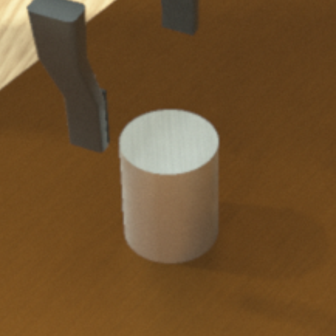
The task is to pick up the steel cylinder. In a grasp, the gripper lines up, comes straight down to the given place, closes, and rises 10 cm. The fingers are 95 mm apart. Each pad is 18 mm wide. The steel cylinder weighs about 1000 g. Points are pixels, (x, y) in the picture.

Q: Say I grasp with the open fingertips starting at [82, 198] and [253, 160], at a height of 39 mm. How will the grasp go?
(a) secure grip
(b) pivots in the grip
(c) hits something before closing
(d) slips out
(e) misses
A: a
